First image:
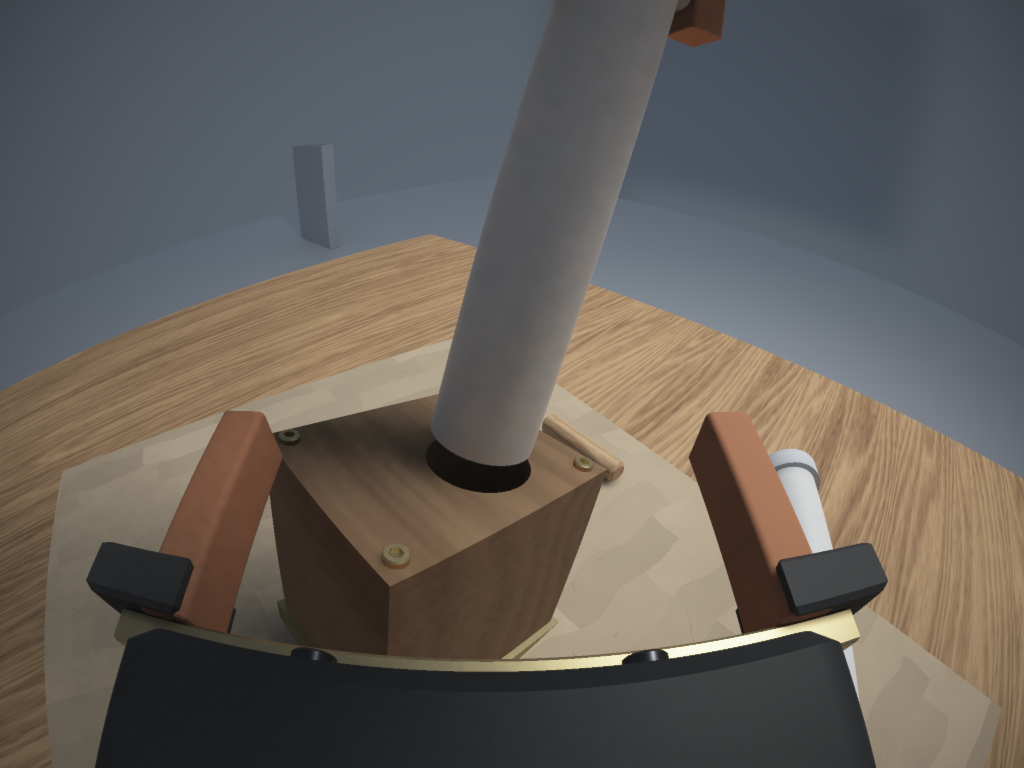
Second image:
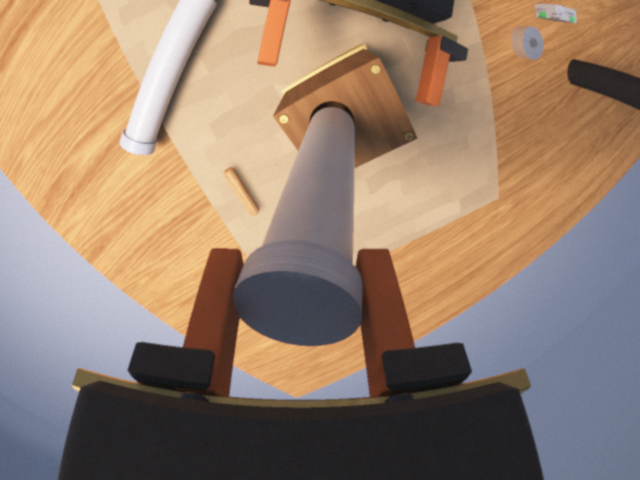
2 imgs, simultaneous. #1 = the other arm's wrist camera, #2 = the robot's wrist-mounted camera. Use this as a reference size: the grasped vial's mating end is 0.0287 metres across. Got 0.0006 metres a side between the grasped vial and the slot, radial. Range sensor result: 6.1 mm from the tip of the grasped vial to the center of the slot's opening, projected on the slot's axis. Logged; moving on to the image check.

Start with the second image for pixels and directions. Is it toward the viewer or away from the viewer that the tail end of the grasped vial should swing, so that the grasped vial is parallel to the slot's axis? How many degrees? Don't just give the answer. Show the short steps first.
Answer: If it were straight, the grasped vial would be seen about 20° from end-on
It's seen about 20° from end-on
Its tail end leans 20 - 20 = 0°
Answer: 0 degrees

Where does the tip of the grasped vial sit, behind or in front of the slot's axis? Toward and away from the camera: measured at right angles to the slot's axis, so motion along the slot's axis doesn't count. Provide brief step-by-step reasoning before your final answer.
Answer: The second image: tip at [332, 127], slot at [331, 122]
The first image: tip at [480, 438], slot at [478, 460]
Let g be the gap along the axis, d the offset away from the second image's camera, and s the offset to the right in the second image
s ≈ -0.2 mm
In the second image it looks 3.6 mm out along the axis: 0.33 g + 0.95 d = 3.6
In the first image it looks 6.0 mm out along the axis: 0.85 g + 0.49 d - 0.22 s = 6.0
Solving: g = 6.0 mm, d = 1.7 mm
Answer: behind

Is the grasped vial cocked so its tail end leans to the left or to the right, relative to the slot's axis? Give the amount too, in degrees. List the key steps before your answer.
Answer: Tip at [332, 127]
50 mm back along its center line: [325, 161]
If it were straight, that would be at [334, 162]
The difference has a component of 9.3 px to the left
At about 2.02 px/mm, that's 9.3 / 2.02 = 4.6 mm
Its tail end leans asin(4.6 / 50) = 5° that way, so its tip points to the right
Answer: left, 5 degrees
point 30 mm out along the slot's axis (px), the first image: [497, 361]
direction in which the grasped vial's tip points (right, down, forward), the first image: [-0.28, 0.89, 0.35]
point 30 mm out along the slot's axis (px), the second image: [333, 139]
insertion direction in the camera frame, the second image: [0.02, -0.64, 0.76]
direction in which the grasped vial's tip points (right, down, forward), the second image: [0.11, -0.63, 0.77]
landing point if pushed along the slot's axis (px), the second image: [331, 124]
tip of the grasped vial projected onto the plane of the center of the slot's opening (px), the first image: [477, 457]

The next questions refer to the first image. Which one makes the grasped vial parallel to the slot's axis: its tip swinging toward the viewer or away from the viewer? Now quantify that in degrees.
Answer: away, 1 degree
